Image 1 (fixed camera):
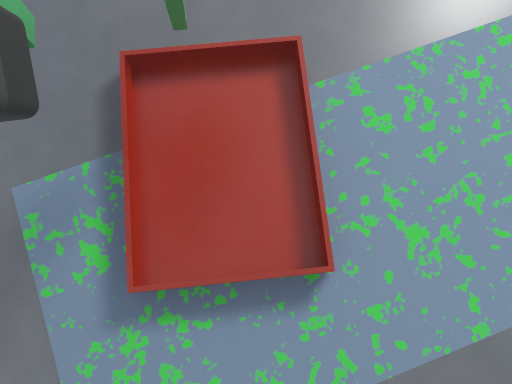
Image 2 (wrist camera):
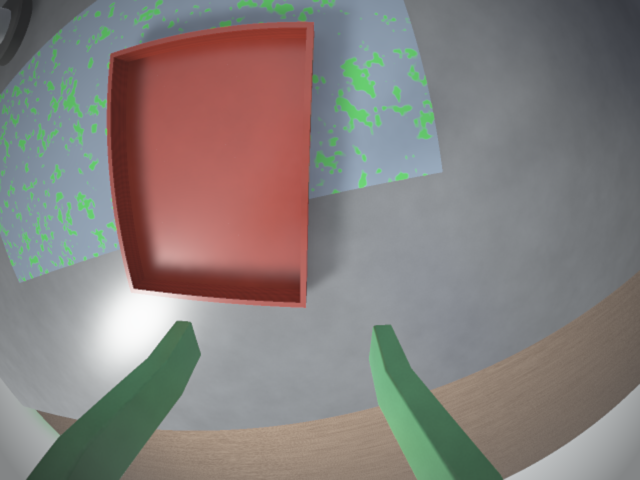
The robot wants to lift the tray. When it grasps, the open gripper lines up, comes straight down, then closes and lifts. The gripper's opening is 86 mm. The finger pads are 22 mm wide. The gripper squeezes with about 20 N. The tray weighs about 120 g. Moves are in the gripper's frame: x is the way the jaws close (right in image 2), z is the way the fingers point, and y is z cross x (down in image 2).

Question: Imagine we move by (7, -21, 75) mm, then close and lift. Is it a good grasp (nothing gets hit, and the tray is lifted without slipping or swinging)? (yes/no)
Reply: yes
